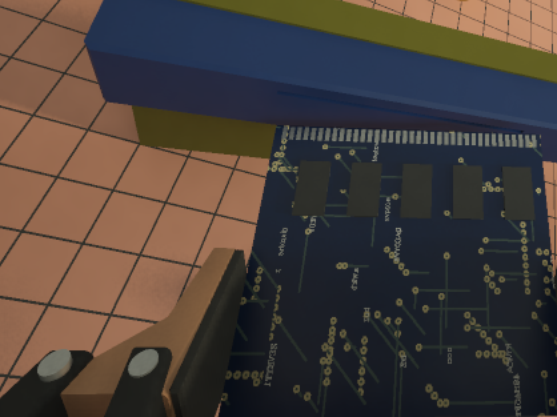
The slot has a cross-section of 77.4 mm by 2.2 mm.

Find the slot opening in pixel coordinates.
[413, 114]
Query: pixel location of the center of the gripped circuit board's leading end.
[410, 130]
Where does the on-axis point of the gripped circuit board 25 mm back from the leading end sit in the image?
[406, 223]
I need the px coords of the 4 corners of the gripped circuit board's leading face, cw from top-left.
[282, 125], [534, 133], [533, 135], [283, 126]
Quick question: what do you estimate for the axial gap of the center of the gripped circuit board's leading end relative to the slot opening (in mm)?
4.1
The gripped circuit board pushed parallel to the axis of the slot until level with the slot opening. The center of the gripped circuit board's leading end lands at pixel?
[411, 117]
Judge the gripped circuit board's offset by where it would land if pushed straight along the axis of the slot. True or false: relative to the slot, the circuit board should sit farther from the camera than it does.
False
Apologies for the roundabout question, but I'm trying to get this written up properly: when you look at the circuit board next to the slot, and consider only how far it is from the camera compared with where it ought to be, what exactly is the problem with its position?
It's too far from the camera
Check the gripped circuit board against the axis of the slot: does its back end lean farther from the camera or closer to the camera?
farther
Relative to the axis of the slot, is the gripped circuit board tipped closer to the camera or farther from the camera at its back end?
farther
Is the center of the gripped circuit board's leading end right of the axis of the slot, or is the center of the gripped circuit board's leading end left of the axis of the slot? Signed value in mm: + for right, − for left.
-0.8
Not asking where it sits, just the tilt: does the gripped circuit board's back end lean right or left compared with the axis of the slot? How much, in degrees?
1° left
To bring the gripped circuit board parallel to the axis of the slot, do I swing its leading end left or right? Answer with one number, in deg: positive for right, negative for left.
-1
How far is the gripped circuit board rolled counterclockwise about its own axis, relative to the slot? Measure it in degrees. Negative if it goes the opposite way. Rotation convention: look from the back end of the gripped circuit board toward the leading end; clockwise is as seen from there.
+22
